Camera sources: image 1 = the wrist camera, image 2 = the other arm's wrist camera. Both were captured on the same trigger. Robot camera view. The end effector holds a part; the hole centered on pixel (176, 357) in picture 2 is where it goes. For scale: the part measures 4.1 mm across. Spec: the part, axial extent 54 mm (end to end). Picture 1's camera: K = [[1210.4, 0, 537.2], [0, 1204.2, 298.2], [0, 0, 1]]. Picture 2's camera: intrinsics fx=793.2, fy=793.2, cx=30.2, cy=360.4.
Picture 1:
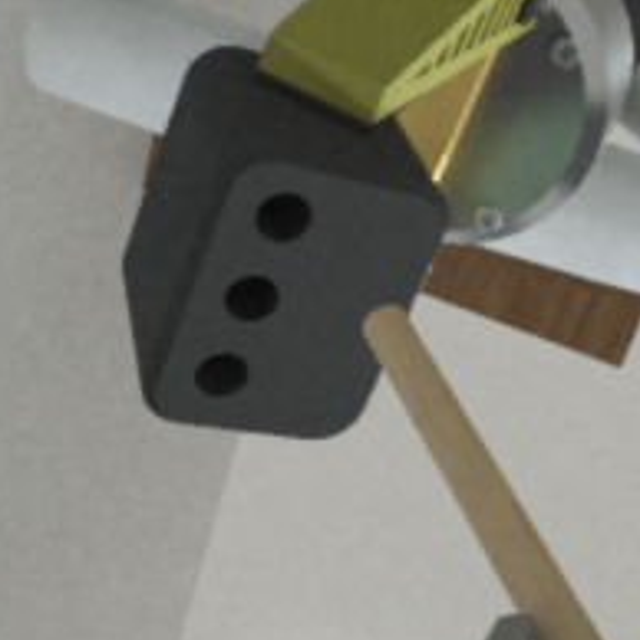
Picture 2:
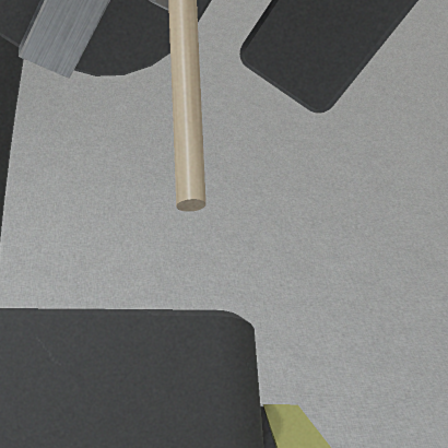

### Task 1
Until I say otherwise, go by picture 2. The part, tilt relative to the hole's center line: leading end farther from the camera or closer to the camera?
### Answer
Farther
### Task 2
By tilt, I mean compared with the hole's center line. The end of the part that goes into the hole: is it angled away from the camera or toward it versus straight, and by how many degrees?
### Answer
Away from the camera, 5°
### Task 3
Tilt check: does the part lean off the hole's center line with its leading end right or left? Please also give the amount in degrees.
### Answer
Left, 1 degree
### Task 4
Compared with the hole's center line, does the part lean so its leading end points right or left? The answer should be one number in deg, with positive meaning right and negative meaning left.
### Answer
-1
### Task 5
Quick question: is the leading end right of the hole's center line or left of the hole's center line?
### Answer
Right
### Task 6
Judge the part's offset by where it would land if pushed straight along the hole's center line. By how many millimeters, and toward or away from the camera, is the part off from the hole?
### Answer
4.1 mm toward the camera.
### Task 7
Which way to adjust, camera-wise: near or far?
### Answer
Far.
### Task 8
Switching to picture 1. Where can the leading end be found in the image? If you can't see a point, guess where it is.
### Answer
[385, 324]
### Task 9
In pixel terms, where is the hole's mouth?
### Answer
[284, 217]
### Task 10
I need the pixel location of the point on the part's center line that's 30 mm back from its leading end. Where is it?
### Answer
[526, 568]
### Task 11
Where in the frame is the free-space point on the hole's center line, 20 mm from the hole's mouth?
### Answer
[326, 329]
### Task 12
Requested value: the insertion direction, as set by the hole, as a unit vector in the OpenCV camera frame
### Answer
[-0.35, -0.54, 0.76]
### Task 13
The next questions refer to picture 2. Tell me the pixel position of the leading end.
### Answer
[191, 205]
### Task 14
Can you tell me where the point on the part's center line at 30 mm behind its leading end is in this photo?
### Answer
[183, 18]
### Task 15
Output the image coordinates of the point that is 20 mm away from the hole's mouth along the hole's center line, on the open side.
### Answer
[171, 227]
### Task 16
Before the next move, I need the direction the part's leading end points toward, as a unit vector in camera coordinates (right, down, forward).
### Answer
[-0.01, 0.97, -0.24]
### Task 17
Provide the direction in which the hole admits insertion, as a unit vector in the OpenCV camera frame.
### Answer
[-0.02, 0.94, -0.33]
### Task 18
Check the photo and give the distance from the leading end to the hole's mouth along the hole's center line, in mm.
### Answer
20.9 mm
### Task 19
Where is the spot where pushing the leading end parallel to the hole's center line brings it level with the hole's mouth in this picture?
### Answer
[198, 346]
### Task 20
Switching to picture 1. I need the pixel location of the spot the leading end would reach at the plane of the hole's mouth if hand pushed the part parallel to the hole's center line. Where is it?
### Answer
[333, 209]
